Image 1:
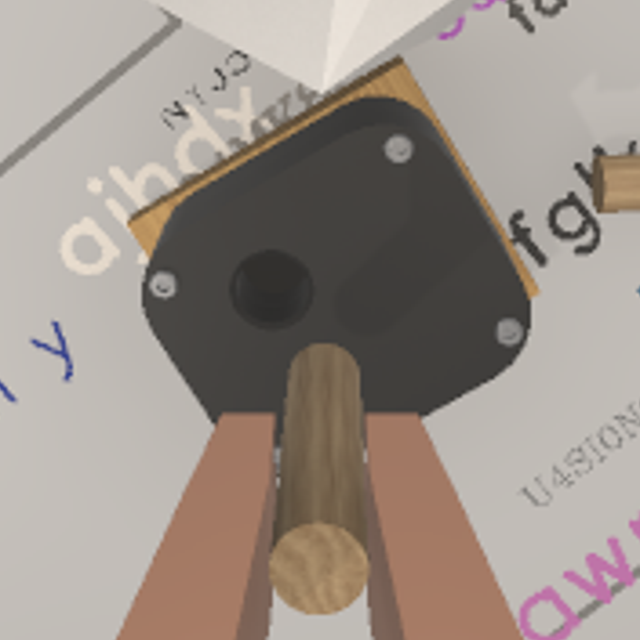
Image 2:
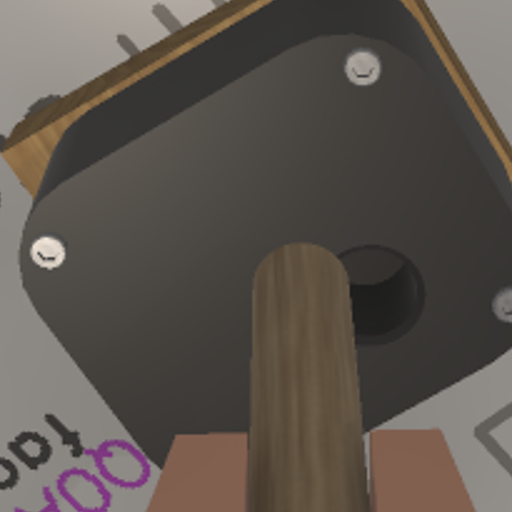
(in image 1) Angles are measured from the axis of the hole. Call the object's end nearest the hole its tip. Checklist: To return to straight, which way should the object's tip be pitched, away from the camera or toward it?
The tip should be pitched 1.8° toward the camera.
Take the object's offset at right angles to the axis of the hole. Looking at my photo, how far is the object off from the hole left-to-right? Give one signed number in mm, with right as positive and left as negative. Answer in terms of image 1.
+8 mm
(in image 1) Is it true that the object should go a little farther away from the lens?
No
